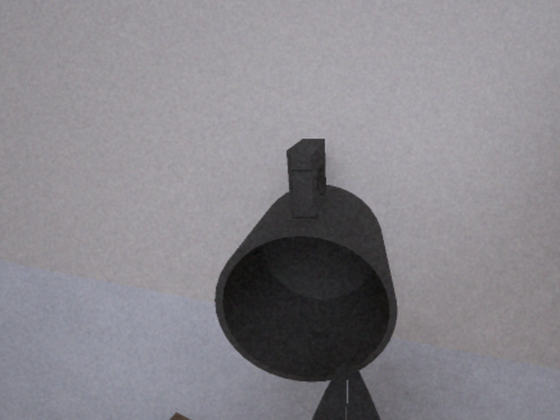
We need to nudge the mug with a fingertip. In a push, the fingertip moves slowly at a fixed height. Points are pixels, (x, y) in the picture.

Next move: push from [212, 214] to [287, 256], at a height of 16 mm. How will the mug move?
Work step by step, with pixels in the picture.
In the picture, it goes mostly right.
The center of mass is at [315, 260]. Projected to the push's height, it's at [318, 248].
The push's line passes below the center of mass.
Pushing right, below the center of mass, turns it counterclockwise.
Answer: It slides, and turns counterclockwise by about 25° (seen from above).
